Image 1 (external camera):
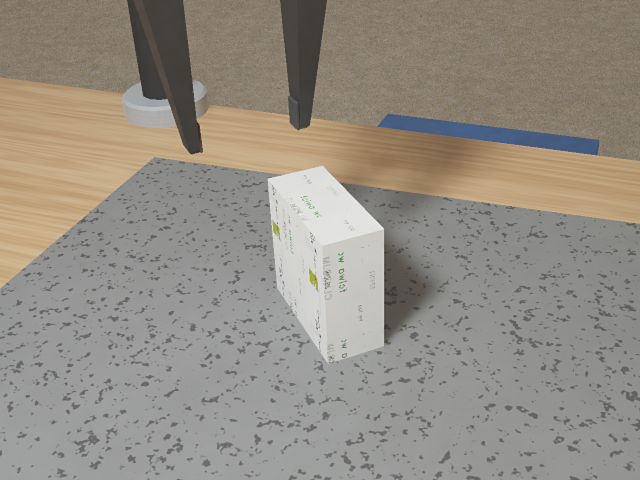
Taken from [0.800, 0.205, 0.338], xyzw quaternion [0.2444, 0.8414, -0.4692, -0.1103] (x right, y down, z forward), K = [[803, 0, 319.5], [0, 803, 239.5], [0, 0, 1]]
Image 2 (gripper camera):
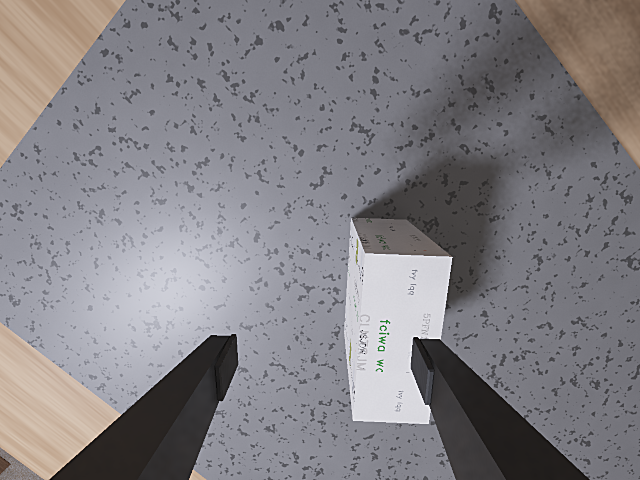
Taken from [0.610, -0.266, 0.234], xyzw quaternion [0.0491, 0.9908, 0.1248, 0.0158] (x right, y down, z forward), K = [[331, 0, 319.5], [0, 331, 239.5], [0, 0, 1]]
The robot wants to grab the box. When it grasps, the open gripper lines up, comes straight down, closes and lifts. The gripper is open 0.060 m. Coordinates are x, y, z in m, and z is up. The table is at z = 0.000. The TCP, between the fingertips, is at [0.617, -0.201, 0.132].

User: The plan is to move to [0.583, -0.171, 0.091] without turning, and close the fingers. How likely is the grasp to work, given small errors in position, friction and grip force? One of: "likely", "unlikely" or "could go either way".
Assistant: unlikely
